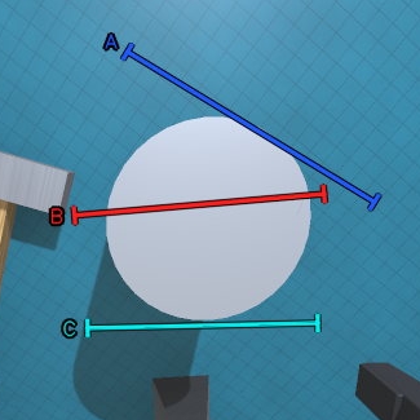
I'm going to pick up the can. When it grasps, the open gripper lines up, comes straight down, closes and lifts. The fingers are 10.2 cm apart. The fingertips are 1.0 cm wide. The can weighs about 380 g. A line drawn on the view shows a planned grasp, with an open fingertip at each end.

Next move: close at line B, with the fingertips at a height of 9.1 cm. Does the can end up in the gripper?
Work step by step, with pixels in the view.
Open fingertips: (74, 215) and (324, 193)
Way in: clear.
The fingers overlap it by 1.9 cm from their tips.
Width at the pads: 7.3 cm
Once gripped, the pads press on it about 5° from head-on.
Weight: about 380 g
Center of mass: (185, 210), 0.6 cm horizontally from the middle of where it's gripped
The pads can hold that.
Answer: Yes
